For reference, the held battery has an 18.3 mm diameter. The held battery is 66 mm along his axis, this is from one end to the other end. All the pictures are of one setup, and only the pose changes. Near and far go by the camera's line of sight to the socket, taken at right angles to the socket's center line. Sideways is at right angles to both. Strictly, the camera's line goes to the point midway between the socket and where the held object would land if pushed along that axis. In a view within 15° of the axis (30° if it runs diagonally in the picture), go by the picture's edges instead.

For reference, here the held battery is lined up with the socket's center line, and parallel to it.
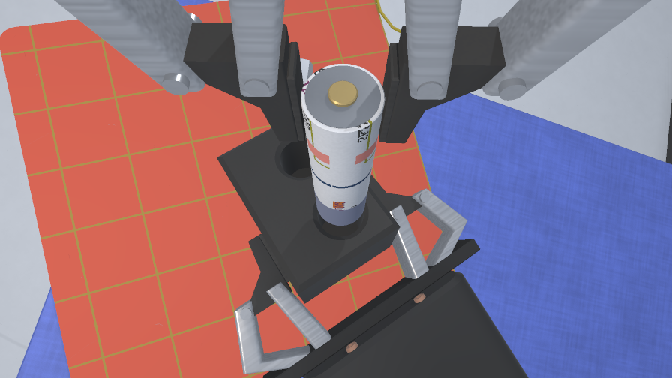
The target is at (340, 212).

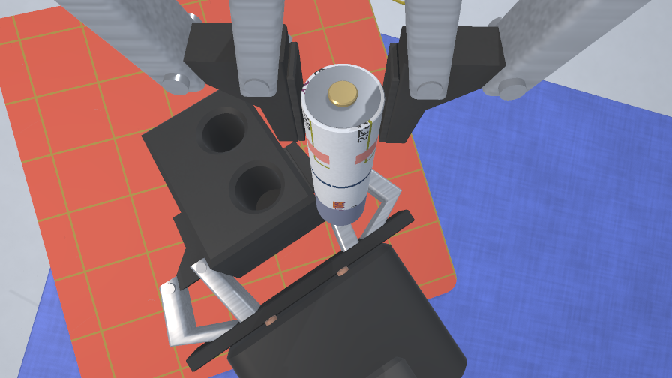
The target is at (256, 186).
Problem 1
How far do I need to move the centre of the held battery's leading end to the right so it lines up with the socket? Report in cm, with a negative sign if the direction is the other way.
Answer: -2.46

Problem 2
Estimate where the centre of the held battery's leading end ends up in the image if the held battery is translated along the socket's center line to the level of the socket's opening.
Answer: (341, 203)

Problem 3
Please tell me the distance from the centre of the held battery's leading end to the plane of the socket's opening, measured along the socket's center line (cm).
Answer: 0.12 cm
